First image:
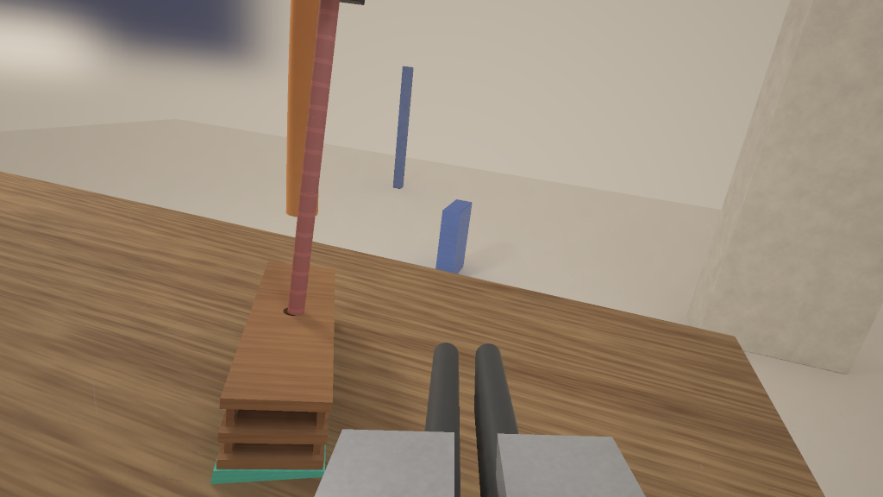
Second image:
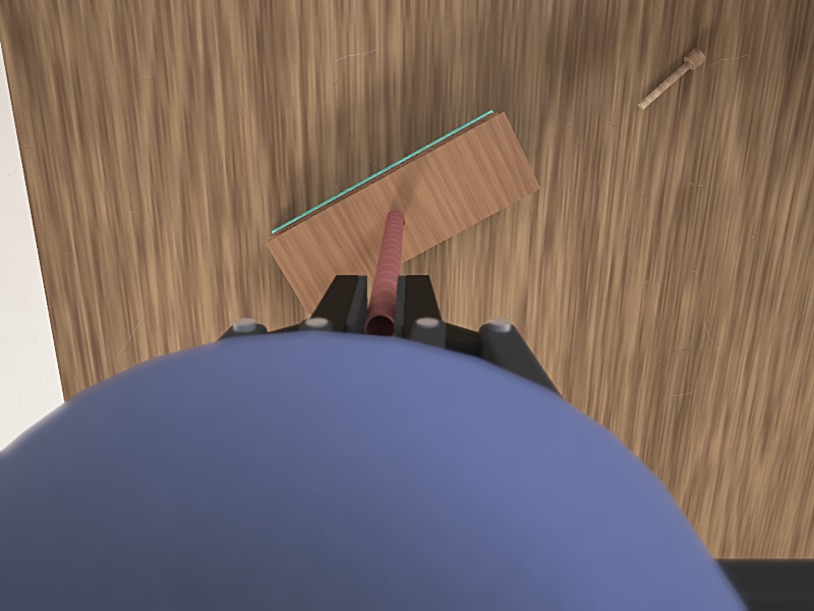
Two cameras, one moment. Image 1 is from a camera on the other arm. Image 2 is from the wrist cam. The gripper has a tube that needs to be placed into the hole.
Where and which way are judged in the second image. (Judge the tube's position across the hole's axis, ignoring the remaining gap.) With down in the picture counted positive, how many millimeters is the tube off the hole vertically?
-2 mm

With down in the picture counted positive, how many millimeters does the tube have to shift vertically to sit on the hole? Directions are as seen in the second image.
2 mm

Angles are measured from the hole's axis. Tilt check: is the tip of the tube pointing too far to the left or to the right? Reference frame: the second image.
right

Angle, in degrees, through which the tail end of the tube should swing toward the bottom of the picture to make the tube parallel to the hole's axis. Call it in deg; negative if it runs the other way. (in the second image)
-2

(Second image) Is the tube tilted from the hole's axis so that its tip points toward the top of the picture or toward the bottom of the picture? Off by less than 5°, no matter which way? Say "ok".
ok
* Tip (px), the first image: (296, 311)
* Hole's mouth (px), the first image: (292, 311)
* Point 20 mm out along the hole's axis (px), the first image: (295, 277)
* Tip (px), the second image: (395, 217)
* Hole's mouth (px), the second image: (395, 222)
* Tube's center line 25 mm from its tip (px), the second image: (394, 226)
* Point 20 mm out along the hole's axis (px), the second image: (397, 227)
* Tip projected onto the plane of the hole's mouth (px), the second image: (395, 217)
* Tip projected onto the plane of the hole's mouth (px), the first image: (295, 312)
